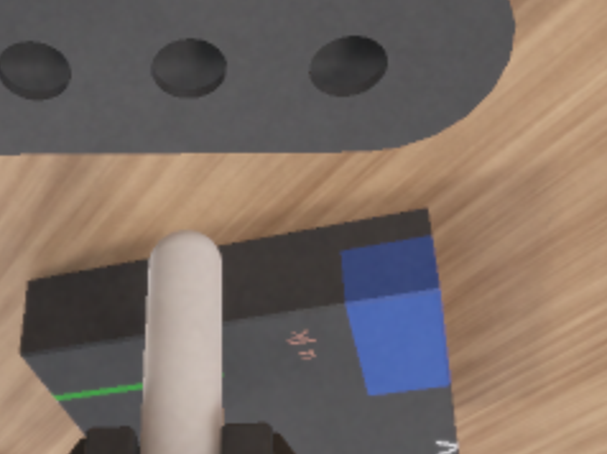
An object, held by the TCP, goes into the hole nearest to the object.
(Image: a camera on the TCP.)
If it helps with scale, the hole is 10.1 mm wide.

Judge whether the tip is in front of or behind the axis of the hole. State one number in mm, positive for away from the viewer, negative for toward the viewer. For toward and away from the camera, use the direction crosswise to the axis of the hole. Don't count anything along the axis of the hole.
0
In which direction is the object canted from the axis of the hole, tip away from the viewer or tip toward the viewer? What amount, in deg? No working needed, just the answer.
0°
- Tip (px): (185, 238)
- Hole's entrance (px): (189, 69)
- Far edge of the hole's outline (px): (188, 98)
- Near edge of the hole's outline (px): (189, 38)
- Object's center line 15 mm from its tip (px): (183, 344)
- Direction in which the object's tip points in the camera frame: [0.05, -0.86, 0.51]
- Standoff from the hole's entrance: 28 mm
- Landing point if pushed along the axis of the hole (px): (188, 72)
